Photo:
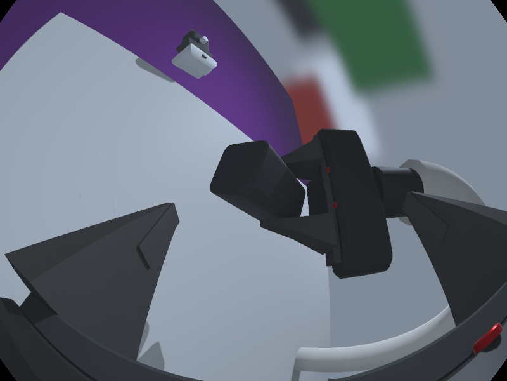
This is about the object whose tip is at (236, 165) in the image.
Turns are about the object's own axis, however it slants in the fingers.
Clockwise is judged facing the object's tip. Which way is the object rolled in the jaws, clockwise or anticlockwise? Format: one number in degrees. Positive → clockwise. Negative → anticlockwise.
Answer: 19.1
